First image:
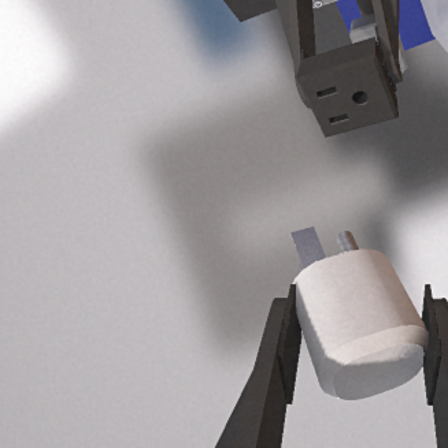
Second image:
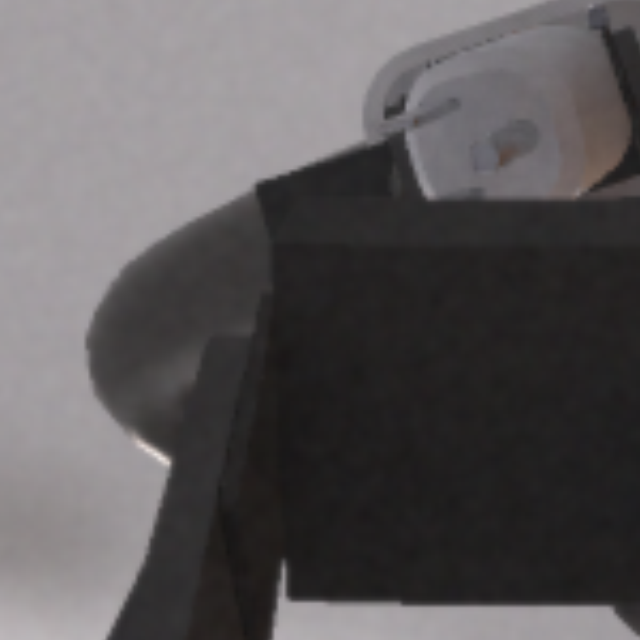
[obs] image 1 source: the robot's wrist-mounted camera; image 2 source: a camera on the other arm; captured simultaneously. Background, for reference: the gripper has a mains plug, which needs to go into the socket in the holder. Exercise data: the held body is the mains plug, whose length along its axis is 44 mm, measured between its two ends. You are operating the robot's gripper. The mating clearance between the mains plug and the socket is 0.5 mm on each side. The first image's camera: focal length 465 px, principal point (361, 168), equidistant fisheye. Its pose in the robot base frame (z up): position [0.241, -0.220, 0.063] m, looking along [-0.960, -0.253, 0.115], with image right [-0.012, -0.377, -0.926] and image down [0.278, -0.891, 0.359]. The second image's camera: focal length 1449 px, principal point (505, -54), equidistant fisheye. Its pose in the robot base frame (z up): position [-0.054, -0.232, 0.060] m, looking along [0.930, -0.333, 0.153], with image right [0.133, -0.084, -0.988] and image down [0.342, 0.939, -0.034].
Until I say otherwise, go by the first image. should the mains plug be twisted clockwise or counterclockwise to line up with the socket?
counterclockwise
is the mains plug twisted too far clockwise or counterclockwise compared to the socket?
clockwise
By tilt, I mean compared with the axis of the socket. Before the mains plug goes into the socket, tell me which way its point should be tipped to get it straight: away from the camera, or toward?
Toward
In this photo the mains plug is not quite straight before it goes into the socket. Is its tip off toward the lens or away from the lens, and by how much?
Away from the lens, 7.6°
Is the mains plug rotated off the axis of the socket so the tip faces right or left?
Left
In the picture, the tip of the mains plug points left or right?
left
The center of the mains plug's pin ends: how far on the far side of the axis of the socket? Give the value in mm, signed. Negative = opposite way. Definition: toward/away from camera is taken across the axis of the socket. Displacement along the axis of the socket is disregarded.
4.4
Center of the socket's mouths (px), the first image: (345, 102)
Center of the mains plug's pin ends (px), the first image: (323, 241)
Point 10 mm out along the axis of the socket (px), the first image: (344, 117)
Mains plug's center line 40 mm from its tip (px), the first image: (373, 359)
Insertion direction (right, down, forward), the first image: [0.01, -0.65, 0.76]
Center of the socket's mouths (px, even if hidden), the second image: (470, 355)
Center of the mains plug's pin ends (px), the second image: (443, 167)
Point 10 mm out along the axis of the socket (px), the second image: (473, 318)
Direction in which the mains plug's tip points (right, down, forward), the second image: [-0.35, 0.07, -0.94]
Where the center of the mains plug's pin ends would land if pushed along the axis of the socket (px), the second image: (410, 326)
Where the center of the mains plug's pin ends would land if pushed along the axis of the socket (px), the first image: (335, 111)
